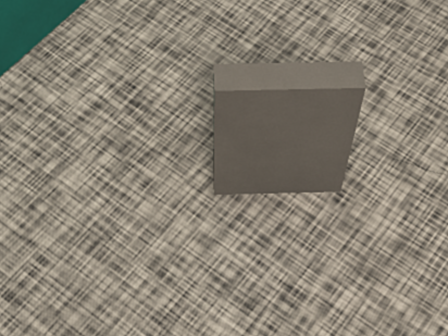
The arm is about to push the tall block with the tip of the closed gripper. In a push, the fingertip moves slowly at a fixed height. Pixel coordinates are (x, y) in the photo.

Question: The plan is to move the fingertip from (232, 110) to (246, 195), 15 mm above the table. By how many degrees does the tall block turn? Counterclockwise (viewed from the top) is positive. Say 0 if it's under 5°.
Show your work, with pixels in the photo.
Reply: In the photo, it goes mostly down.
The center of mass is at (282, 133). Projected to the push's height, it's at (278, 164).
The push's line passes left of the center of mass.
Pushing down, left of the center of mass, turns it counterclockwise.
Answer: 47
